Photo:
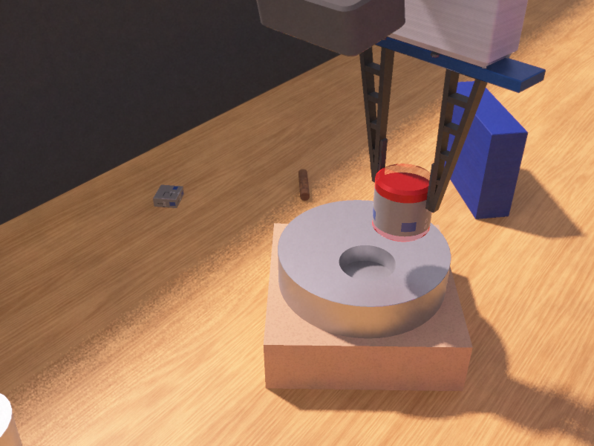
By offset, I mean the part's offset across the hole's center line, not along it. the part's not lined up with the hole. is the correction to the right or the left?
to the left

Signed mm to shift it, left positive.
18.9 mm

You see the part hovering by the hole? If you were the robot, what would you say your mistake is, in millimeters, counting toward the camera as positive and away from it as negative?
+2.9 mm

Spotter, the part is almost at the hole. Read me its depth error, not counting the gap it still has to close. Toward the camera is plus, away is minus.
+2.9 mm

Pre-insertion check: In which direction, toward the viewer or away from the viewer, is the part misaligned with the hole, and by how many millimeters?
Toward the viewer, 2.9 mm
